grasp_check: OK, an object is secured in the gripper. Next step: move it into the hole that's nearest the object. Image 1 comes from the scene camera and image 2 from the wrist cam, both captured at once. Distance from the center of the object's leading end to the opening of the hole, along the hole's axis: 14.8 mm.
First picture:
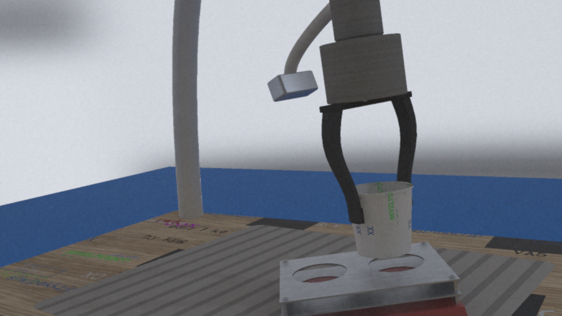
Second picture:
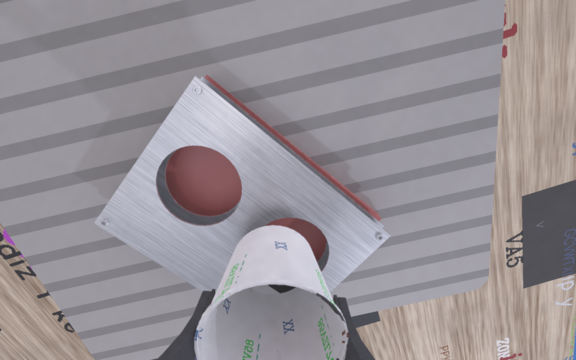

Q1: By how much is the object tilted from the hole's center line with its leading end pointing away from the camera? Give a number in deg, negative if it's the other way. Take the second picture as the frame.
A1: 1
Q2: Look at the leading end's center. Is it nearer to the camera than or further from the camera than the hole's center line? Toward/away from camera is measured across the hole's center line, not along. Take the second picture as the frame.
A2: nearer
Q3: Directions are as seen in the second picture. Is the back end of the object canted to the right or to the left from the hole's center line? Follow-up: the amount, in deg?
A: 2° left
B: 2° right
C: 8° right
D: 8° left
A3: B
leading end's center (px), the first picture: (384, 250)
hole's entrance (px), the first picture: (396, 262)
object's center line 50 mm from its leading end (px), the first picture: (379, 201)
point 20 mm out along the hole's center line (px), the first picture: (393, 243)
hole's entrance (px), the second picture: (289, 253)
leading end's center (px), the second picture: (273, 261)
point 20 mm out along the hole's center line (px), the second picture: (290, 271)
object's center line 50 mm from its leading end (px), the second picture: (272, 322)
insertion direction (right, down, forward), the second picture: [0.00, -0.32, 0.95]
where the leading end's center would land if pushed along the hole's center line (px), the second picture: (274, 248)
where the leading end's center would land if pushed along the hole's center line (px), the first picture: (386, 265)
